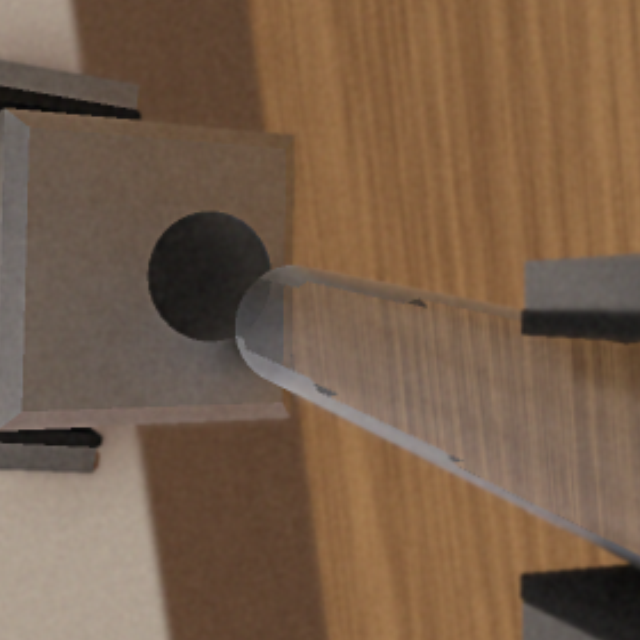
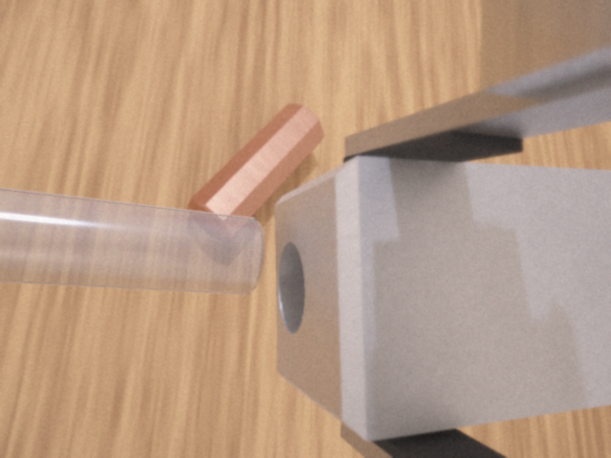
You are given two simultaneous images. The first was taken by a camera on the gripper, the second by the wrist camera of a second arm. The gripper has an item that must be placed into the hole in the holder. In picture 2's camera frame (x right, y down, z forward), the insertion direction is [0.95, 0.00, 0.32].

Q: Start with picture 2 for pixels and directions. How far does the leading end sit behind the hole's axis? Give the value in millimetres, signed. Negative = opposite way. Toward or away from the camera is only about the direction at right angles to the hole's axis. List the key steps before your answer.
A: Picture 2: leading end at (253, 256), hole at (290, 287)
Picture 1: leading end at (290, 324), hole at (211, 276)
Let g be the gap along the axis, d the offset away from picture 2's camera, and s the offset downward in picture 2
s ≈ -6.1 mm
In picture 2 it looks 7.2 mm out along the axis: 0.96 g + 0.29 d + 0.01 s = 7.2
In picture 1 it looks 9.8 mm out along the axis: 0.35 g + 0.93 d + 0.06 s = 9.8
Solving: g = 4.8 mm, d = 9.1 mm
Final answer: 9.1
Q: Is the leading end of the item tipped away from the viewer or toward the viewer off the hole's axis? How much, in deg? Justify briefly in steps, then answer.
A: Leading end at (253, 256)
30 mm back along its center line: (89, 242)
If it were straight, that would be at (89, 258)
The difference has a component of 1.7 px toward the viewer
At about 0.62 px/mm, that's 1.7 / 0.62 = 2.7 mm
Its tail end leans asin(2.7 / 30) = 5° that way, so its leading end points away from the viewer
Final answer: away, 5 degrees
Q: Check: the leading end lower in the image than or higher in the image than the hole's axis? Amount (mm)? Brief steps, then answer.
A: Leading end at (253, 256), hole at (290, 287)
Gap along the axis ≈ 4.9 mm
Pushed straight in, it lands at (276, 256)
Its miss has a component of 31.5 px toward the top of the picture
Scale that way ≈ 5.18 px/mm
Offset = 31.5 / 5.18 = 6.1 mm
Final answer: higher, 6.1 mm
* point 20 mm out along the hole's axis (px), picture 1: (274, 273)
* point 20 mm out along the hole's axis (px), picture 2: (178, 291)
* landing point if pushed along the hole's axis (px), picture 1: (275, 323)
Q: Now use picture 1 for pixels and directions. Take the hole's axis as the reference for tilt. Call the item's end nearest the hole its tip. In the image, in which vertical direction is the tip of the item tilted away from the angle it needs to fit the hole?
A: Up
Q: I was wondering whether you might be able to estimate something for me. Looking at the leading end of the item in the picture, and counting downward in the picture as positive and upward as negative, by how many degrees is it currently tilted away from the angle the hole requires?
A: -5°
